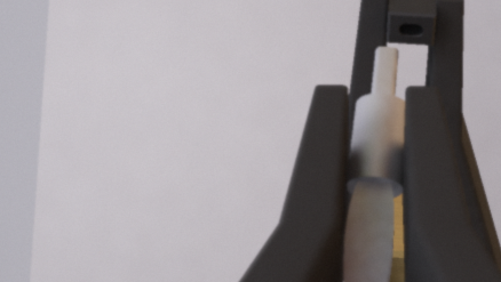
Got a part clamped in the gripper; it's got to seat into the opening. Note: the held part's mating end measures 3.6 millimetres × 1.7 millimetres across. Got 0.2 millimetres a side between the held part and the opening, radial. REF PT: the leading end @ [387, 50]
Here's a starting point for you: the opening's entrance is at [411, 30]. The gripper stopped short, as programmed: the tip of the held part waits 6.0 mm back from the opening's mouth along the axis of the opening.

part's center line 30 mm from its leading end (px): [371, 216]
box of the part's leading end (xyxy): [376, 46, 398, 54]
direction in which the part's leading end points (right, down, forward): [0.09, -0.71, 0.70]
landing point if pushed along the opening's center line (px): [388, 31]
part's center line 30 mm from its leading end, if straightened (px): [378, 173]

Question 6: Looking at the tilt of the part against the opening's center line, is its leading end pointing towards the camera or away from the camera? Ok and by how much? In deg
towards, 16°

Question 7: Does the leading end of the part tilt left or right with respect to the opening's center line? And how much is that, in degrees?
right, 1°

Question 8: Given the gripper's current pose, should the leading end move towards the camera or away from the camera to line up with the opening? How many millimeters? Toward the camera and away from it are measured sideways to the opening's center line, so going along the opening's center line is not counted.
towards, 0.5 mm
